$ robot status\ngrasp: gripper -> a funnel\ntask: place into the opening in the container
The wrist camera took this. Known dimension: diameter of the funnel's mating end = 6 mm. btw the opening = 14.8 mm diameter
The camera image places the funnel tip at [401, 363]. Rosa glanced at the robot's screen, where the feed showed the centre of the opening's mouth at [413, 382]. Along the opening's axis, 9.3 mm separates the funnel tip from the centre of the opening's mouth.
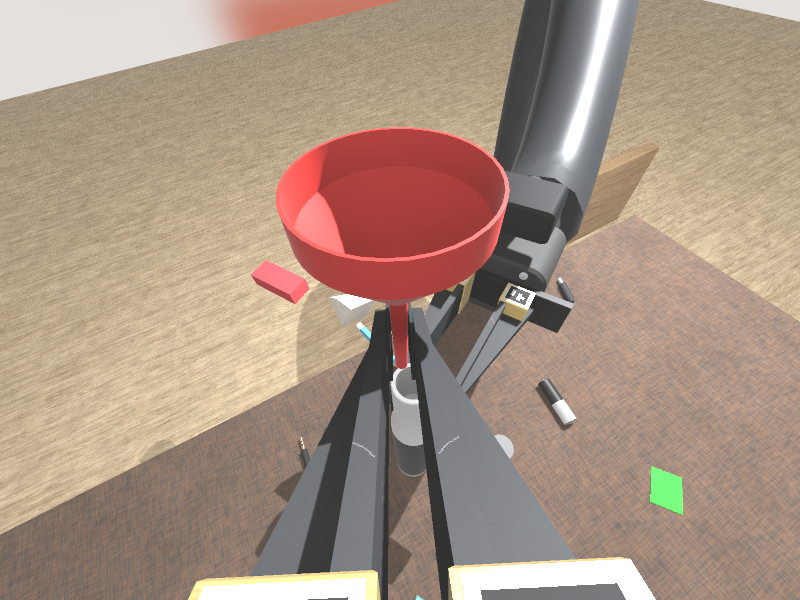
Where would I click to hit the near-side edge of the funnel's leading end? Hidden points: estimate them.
[401, 368]

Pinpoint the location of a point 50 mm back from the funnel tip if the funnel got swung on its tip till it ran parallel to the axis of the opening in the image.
[396, 277]

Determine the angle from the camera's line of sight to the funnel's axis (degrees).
28.2°

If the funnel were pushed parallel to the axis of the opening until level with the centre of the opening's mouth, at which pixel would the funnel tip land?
[402, 374]

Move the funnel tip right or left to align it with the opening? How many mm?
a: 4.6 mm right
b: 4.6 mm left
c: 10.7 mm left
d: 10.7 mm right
a

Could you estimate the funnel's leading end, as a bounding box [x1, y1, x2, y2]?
[395, 358, 407, 368]

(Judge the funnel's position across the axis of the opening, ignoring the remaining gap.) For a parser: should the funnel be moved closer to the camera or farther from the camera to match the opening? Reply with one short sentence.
It should be moved closer to the camera.

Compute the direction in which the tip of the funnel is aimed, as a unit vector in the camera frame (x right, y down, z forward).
[0.04, 0.61, 0.79]

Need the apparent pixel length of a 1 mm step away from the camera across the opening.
2.3

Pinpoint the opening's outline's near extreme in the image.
[414, 399]
